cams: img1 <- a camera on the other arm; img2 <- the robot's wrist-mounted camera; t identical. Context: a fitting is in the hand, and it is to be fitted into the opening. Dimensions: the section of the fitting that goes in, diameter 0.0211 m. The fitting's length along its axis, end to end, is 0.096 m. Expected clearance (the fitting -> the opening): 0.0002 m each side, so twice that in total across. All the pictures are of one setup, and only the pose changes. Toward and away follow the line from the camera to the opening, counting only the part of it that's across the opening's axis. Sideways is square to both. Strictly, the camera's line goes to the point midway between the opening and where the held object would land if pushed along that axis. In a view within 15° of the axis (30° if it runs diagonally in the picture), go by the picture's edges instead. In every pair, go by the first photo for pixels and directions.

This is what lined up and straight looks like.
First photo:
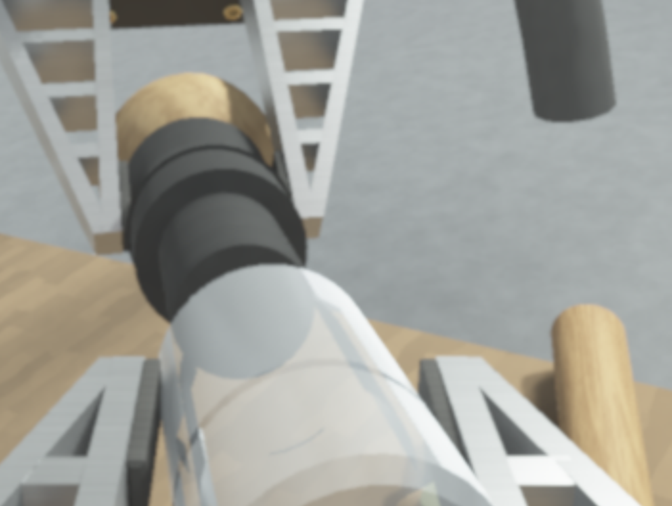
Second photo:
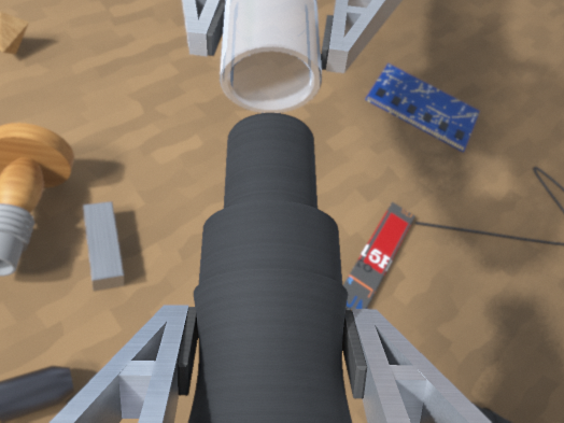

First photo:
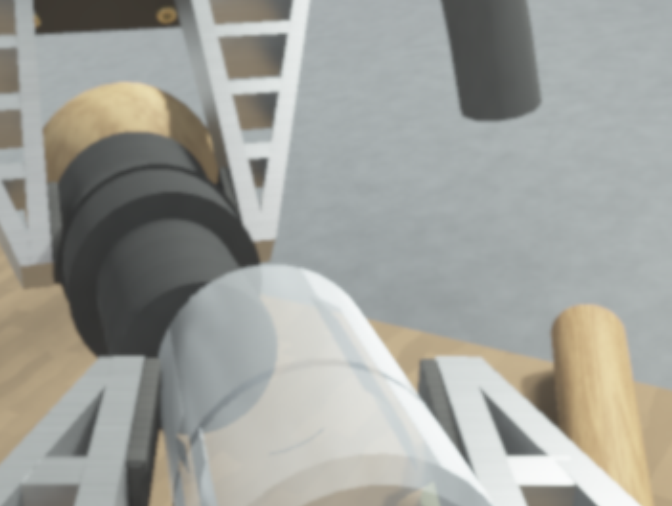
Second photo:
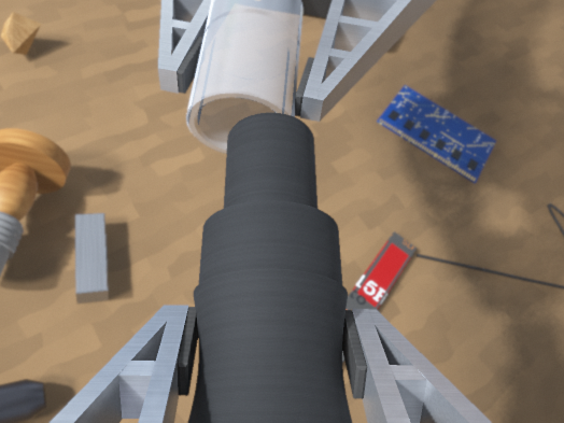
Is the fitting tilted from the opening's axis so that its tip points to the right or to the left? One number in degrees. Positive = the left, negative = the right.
-5

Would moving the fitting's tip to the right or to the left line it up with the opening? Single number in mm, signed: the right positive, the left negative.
+8

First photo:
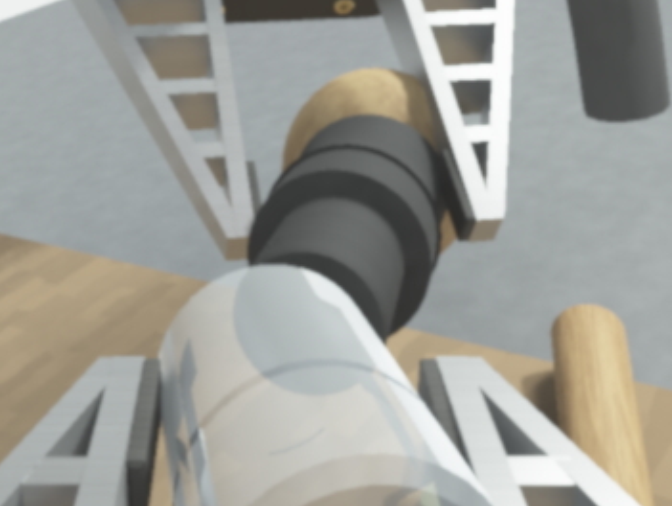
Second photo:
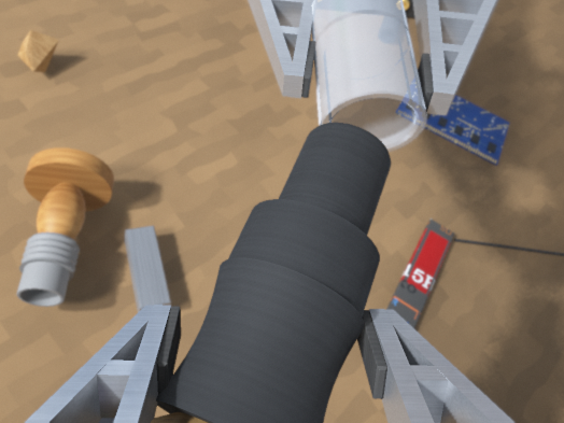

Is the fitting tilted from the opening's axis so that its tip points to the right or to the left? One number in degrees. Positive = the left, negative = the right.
+21

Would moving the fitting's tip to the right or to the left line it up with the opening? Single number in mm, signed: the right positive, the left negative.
-7

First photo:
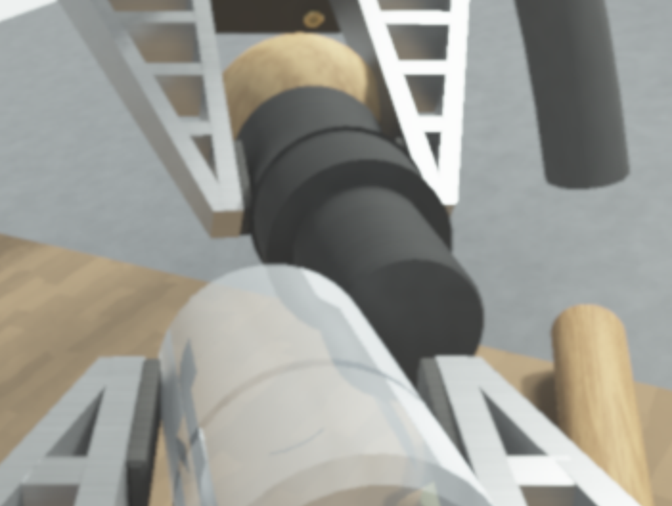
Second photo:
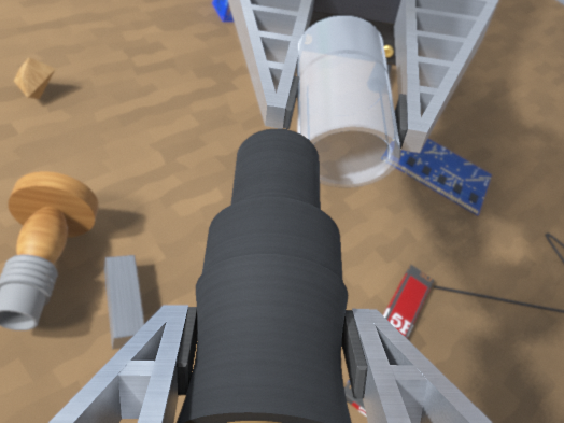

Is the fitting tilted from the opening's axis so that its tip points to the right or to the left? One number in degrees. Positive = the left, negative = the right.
+4

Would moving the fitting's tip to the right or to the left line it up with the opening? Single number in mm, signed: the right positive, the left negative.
-18

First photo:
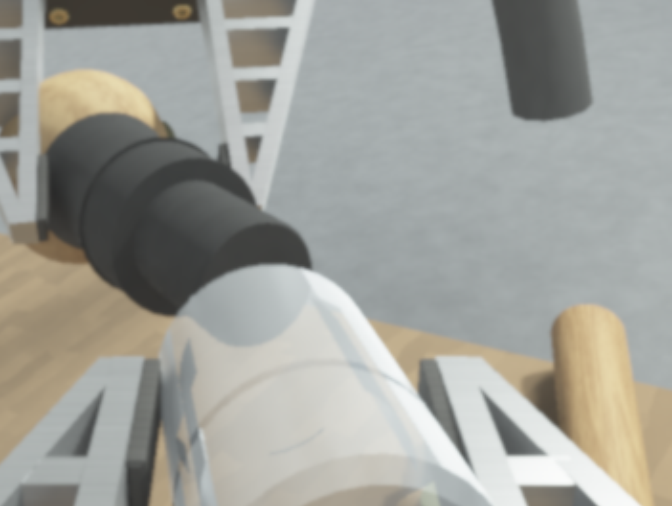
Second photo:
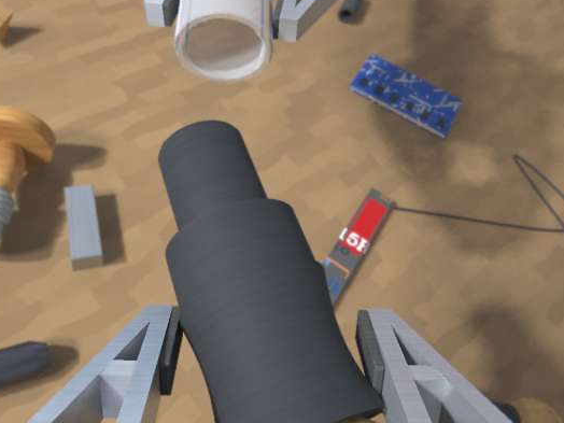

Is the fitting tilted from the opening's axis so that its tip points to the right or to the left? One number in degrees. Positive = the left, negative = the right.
-18

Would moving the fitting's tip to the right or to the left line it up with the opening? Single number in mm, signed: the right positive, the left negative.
-4

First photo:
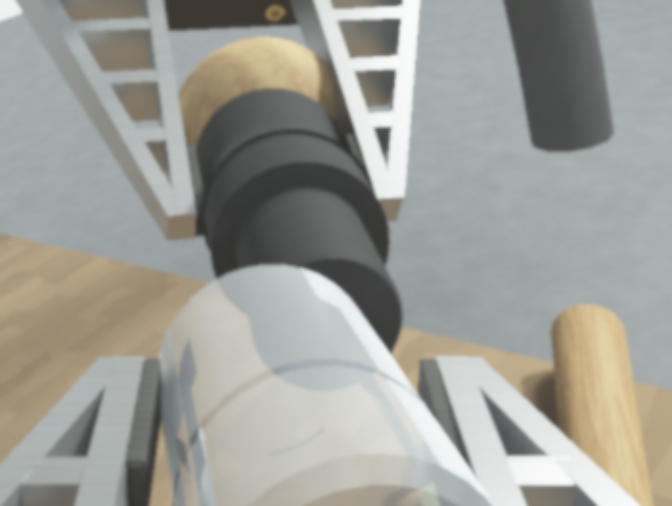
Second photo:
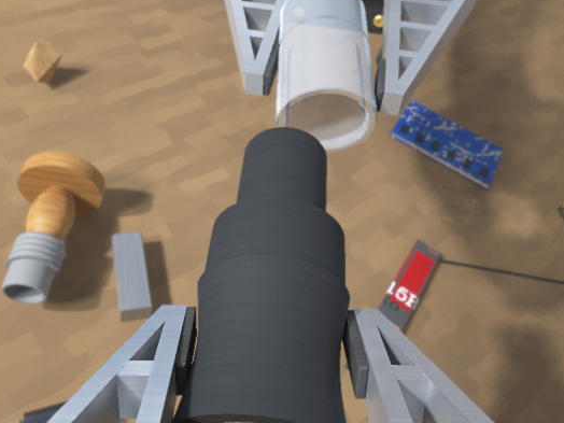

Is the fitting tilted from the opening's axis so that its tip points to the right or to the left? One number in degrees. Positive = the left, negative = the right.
+5

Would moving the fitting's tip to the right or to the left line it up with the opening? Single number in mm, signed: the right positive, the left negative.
-10
